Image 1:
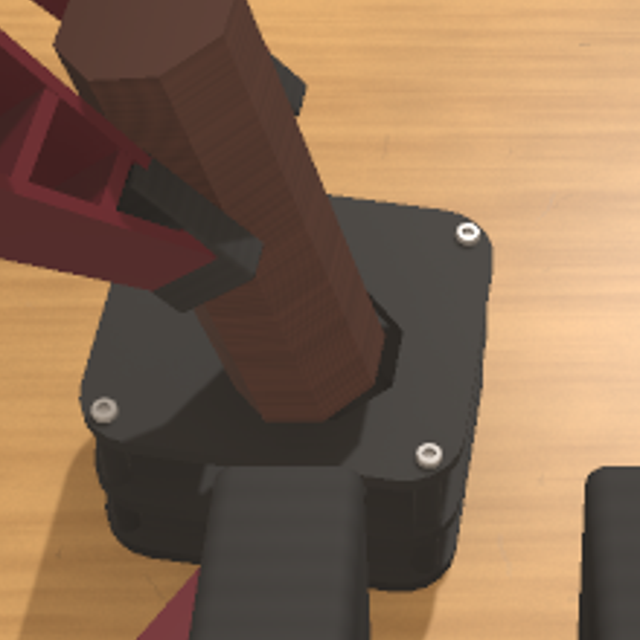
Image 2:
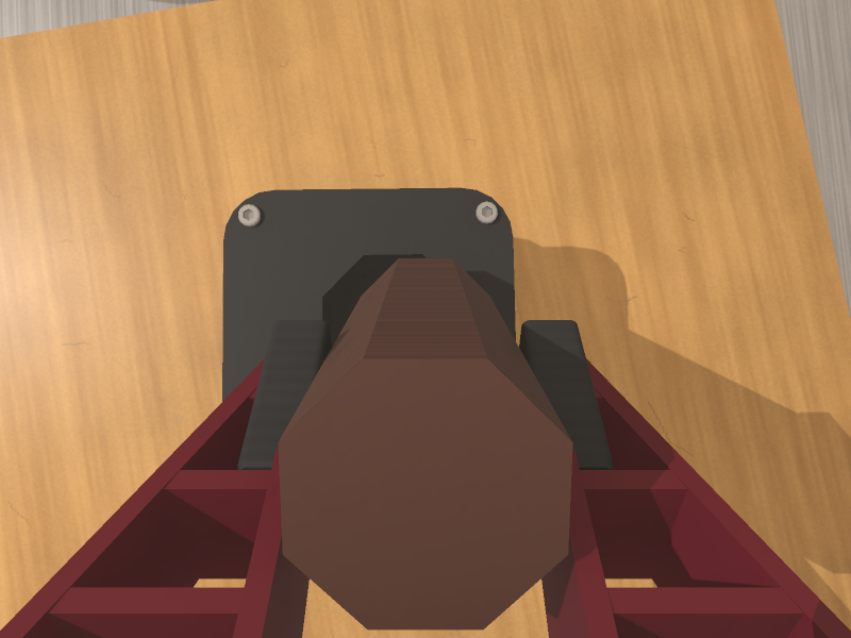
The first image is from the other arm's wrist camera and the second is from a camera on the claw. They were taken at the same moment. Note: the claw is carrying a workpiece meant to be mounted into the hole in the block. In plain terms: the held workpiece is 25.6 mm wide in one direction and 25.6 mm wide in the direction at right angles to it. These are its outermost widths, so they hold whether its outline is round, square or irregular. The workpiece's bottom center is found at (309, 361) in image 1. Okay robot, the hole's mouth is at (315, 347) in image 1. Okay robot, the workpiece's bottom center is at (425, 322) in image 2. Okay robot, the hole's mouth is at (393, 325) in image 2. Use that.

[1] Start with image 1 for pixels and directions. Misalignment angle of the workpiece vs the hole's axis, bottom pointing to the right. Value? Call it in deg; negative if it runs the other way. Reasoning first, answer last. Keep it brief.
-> Bottom at (309, 361)
50 mm back along its center line: (216, 163)
If it were straight, that would be at (300, 172)
The difference has a component of 83.7 px to the left
At about 6.62 px/mm, that's 83.7 / 6.62 = 12.6 mm
Its rear end leans asin(12.6 / 50) = 15° that way, so its bottom points to the right
So: 15
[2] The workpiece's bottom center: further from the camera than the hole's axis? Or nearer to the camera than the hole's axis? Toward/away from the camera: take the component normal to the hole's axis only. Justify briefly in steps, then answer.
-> Bottom at (309, 361), hole at (315, 347)
Gap along the axis ≈ 4.8 mm
Pushed straight in, it lands at (310, 376)
Its miss has a component of 29.1 px nearer to the camera
Scale that way ≈ 4.62 px/mm
Offset = 29.1 / 4.62 = 6.3 mm
So: Nearer
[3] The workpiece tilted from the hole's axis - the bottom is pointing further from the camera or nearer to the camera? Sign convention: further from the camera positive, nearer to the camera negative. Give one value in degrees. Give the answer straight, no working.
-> -5
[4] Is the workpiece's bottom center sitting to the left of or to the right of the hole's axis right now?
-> Left
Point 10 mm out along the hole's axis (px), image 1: (314, 314)
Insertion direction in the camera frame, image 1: [-0.05, 0.53, 0.85]
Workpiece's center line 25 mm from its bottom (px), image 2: (425, 352)
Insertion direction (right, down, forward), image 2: [-0.02, 0.08, 1.00]
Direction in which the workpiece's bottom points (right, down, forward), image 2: [0.00, -0.19, 0.98]
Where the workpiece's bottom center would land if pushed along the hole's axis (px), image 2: (425, 324)
